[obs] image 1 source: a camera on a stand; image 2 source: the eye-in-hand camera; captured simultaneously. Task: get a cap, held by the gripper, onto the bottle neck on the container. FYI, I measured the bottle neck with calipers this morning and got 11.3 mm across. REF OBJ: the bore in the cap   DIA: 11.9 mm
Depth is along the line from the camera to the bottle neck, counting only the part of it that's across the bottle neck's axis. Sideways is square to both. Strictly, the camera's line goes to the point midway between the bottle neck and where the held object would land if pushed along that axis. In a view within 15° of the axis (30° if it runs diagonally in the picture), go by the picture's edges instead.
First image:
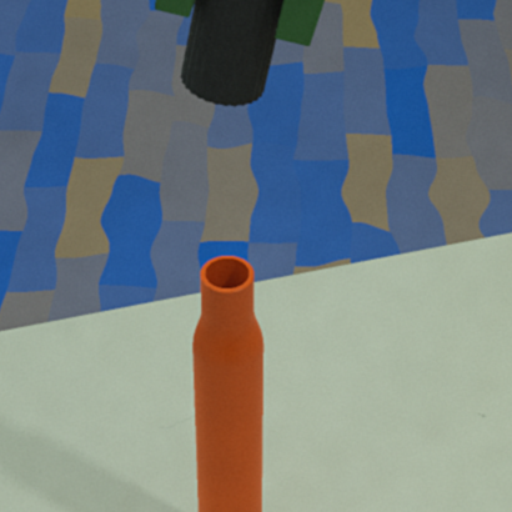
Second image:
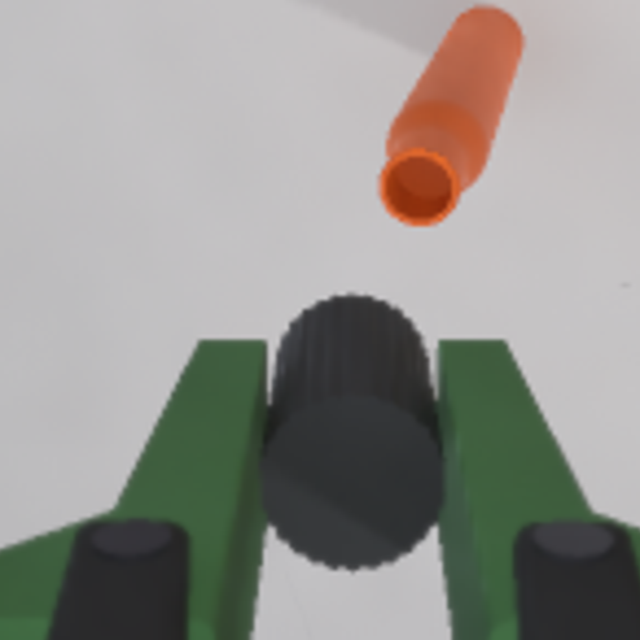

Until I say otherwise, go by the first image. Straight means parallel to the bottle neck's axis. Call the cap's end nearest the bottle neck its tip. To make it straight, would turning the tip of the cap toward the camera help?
No
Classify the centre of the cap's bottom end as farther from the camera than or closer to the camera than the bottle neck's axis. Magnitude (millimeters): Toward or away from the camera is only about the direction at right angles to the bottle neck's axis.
3.3 mm closer
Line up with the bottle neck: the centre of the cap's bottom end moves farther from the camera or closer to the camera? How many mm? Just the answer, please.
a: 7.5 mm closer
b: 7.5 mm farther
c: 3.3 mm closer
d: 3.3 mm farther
d
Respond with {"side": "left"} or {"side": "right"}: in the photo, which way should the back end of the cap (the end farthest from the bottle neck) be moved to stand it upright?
{"side": "left"}
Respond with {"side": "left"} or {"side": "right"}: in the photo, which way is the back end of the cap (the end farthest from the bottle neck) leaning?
{"side": "right"}
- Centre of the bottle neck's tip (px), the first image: [227, 273]
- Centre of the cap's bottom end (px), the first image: [222, 81]
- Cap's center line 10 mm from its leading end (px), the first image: [232, 35]
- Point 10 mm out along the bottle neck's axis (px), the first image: [226, 237]
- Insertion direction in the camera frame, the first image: [0.03, 0.76, 0.65]
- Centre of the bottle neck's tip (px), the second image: [418, 188]
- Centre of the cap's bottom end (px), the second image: [352, 366]
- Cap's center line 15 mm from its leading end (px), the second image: [352, 422]
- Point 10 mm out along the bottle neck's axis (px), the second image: [408, 210]
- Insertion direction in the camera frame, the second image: [0.19, -0.26, 0.95]
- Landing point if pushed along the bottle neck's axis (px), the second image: [419, 211]
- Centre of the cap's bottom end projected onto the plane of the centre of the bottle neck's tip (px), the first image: [225, 284]
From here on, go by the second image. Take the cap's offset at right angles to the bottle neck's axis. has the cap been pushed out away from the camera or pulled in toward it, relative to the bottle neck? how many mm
pushed out away from the camera, 3.0 mm
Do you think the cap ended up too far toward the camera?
No
